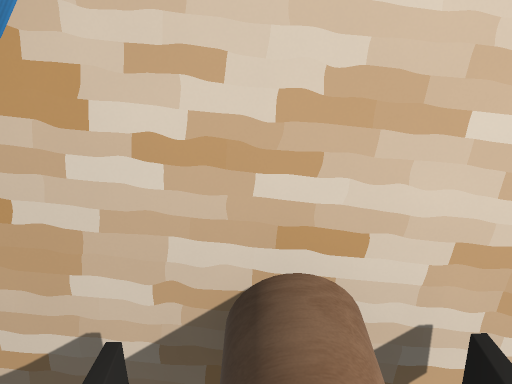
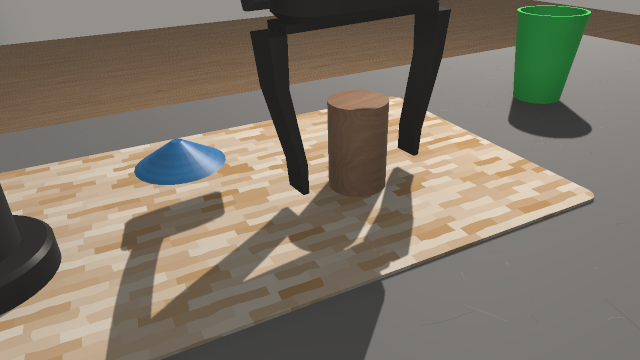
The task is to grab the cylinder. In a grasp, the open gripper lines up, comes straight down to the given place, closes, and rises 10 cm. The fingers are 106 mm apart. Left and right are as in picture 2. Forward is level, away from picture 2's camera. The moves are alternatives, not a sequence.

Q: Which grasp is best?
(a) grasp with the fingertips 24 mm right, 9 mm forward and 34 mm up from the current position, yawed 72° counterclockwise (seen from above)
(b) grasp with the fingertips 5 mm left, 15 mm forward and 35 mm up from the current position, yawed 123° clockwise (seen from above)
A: (b)
